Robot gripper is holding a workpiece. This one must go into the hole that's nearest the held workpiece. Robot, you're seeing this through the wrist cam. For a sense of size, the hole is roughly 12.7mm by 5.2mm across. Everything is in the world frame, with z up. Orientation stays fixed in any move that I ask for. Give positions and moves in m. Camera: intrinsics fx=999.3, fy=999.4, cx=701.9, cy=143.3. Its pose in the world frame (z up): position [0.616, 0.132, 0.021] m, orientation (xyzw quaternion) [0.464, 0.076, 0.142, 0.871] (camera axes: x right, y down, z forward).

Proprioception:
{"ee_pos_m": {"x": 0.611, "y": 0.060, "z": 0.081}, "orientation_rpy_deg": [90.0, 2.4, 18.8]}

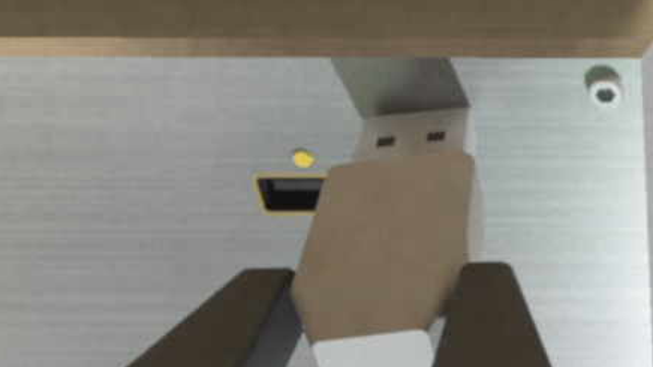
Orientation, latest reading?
[90.0, 2.4, 18.8]
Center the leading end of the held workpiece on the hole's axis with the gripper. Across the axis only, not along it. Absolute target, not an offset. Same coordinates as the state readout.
{"x": 0.597, "y": 0.055, "z": 0.091}
